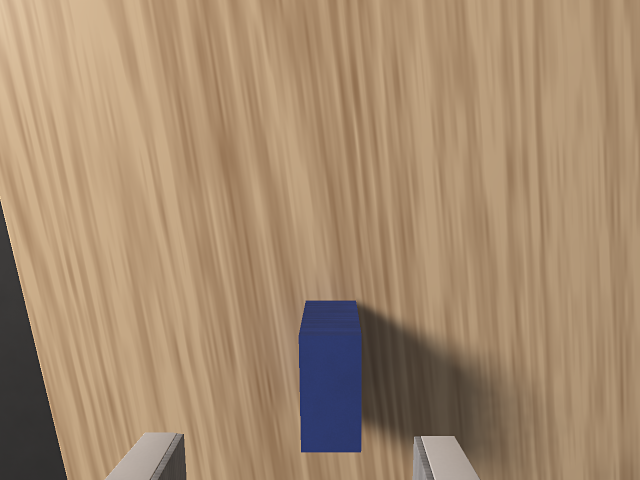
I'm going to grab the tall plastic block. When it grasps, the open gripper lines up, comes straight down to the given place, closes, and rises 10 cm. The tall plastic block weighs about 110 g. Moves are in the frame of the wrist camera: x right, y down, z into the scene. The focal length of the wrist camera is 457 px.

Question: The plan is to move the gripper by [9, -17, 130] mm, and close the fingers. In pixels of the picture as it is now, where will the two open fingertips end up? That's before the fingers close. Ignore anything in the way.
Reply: [269, 324] and [382, 324]

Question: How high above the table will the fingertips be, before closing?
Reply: 34 mm

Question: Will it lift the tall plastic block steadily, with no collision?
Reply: Yes.

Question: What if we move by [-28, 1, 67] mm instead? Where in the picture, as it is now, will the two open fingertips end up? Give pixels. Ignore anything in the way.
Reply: [166, 394] and [314, 395]
